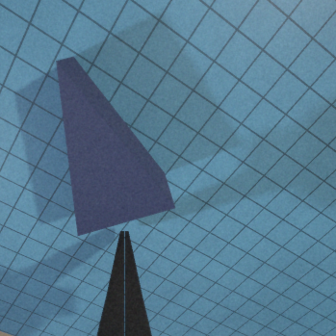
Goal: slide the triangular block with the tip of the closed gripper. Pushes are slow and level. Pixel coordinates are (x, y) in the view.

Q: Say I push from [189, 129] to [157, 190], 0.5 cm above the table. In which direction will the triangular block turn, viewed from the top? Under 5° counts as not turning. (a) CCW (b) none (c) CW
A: c
